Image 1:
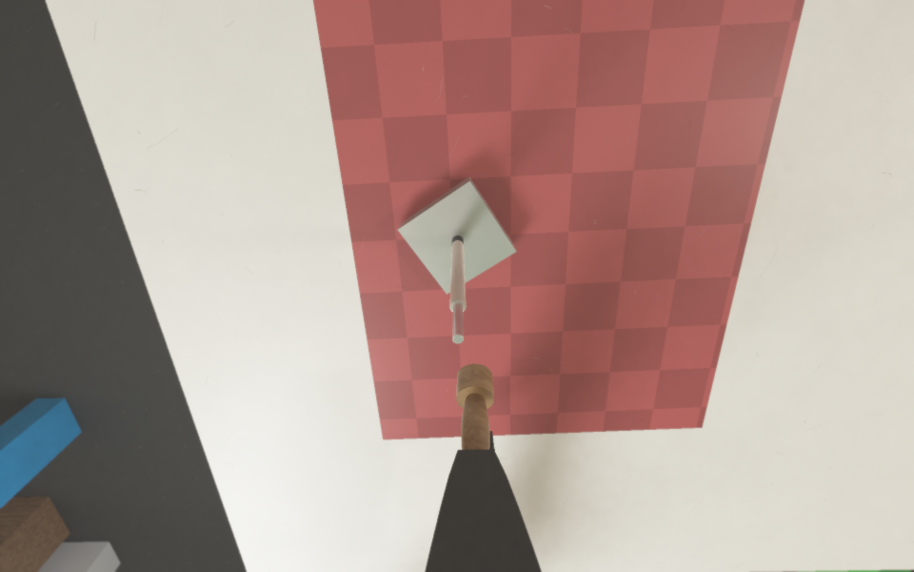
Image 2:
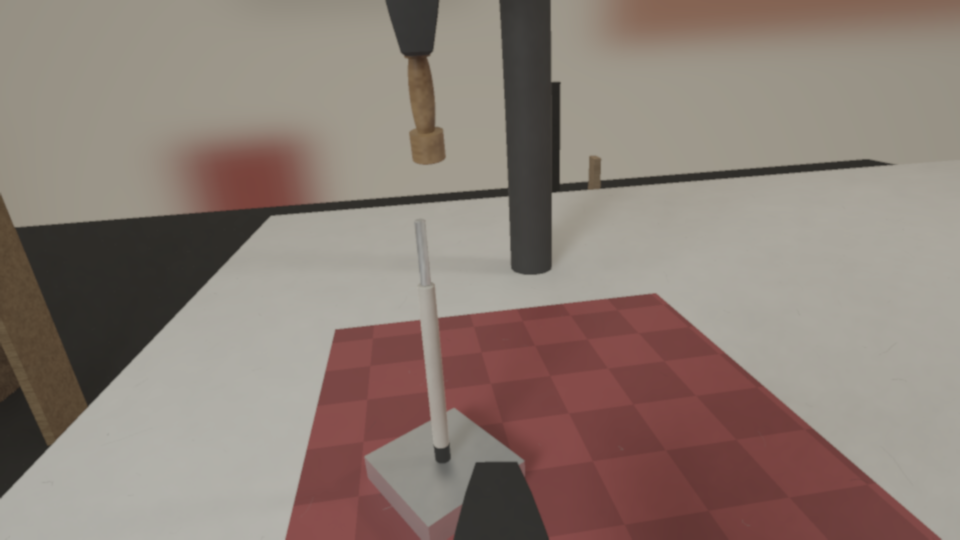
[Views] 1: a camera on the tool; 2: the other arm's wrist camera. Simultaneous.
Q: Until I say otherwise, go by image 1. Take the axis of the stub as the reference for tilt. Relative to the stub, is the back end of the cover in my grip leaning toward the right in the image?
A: No
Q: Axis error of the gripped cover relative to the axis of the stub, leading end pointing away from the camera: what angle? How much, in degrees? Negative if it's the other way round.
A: -10
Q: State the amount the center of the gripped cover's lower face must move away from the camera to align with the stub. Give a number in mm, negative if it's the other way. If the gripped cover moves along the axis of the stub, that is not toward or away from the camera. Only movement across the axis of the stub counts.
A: -1
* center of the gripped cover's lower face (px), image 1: [474, 376]
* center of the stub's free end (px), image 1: [458, 339]
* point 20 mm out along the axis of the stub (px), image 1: [458, 365]
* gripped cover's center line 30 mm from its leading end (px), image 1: [475, 440]
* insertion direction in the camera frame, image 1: [0.00, -0.42, 0.91]
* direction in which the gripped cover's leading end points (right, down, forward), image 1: [0.03, -0.58, 0.81]
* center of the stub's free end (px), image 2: [419, 220]
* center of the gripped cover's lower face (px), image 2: [429, 158]
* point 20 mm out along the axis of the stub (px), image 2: [415, 175]
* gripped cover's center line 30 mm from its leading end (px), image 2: [420, 86]
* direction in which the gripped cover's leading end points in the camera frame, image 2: [0.06, 0.84, 0.53]
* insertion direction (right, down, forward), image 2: [0.05, 0.93, 0.37]
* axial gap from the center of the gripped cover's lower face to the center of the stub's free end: 27 mm
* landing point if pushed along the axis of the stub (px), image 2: [434, 219]
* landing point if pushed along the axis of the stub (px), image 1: [472, 340]
